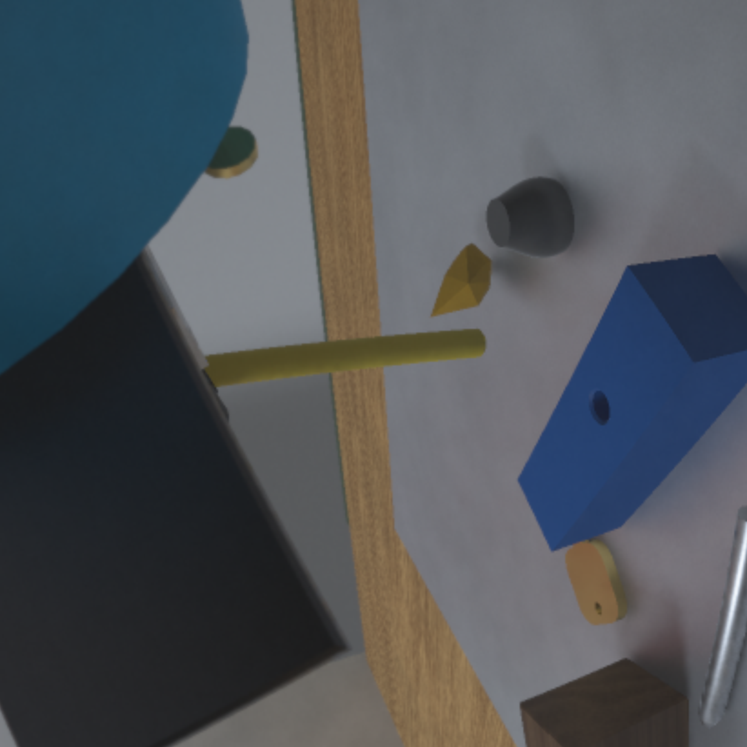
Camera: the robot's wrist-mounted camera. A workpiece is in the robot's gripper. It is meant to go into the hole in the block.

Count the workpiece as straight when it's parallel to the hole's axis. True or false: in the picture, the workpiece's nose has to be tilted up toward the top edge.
True
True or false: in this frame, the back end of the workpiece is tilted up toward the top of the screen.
True
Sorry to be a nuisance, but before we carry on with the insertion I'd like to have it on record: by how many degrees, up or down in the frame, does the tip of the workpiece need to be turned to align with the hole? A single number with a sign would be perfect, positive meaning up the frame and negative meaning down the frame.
+6°
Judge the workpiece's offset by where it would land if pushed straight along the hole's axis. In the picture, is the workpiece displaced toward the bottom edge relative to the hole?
No
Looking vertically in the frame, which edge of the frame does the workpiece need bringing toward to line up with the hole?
The bottom edge
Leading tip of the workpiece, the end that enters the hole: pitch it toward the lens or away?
Toward the lens
